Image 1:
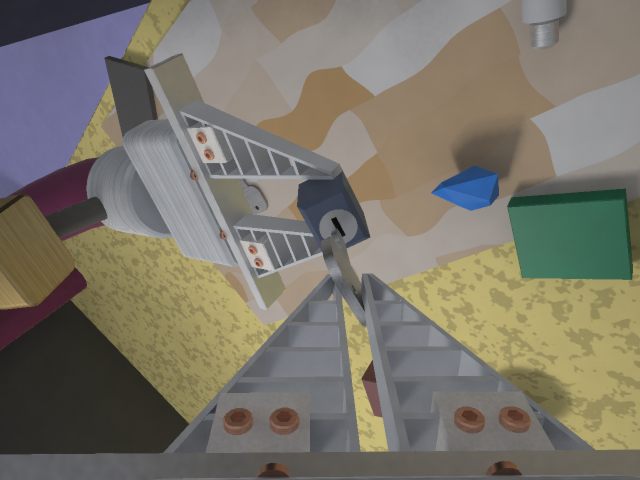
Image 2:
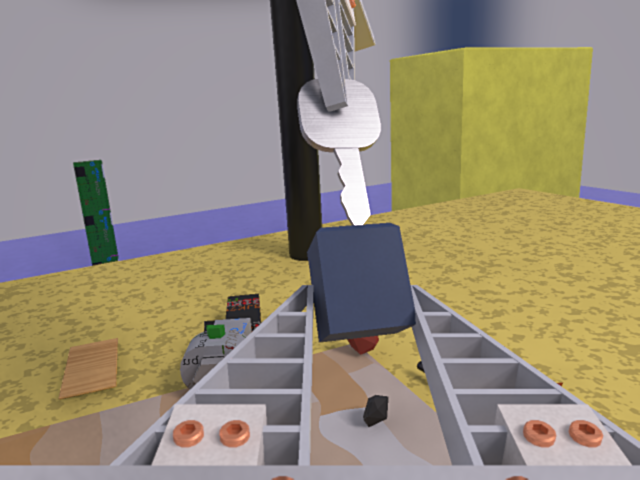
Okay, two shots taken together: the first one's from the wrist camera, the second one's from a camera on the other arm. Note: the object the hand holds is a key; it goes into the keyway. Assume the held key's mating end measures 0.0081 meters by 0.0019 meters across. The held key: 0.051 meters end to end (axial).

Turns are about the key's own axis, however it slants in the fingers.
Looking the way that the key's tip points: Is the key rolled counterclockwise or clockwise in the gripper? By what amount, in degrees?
30° counterclockwise
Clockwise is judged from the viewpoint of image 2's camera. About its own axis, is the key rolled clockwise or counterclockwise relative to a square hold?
Clockwise
